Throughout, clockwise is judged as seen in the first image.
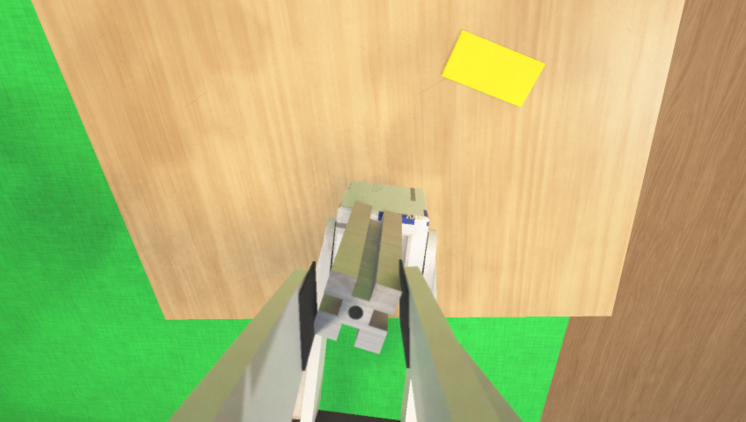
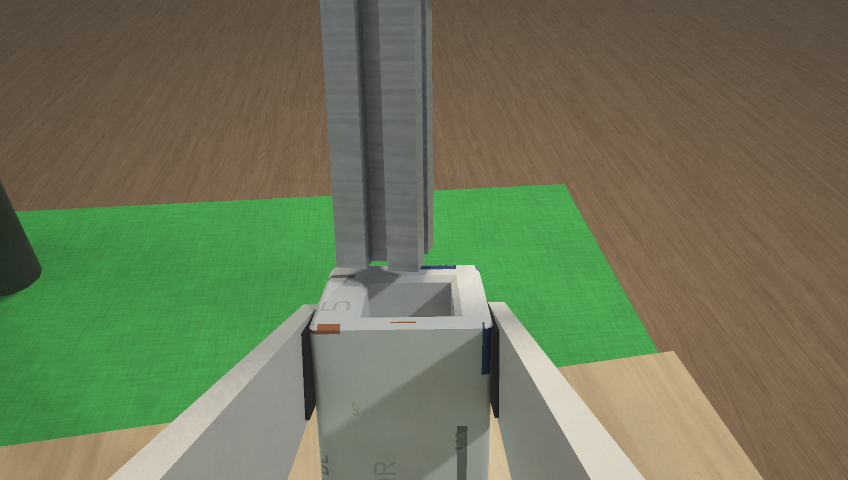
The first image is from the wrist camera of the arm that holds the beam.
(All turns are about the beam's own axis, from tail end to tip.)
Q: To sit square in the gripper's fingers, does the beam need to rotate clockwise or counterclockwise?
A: Counterclockwise
